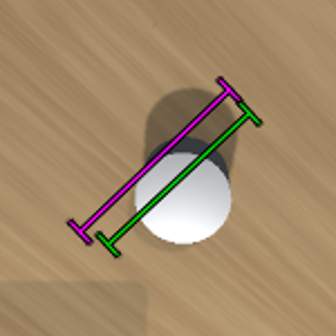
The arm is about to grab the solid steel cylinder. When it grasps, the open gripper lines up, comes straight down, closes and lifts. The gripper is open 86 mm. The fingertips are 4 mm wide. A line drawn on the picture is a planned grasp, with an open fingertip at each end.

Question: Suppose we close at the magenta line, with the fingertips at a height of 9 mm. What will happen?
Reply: A finger catches its edge, and pushes it aside.
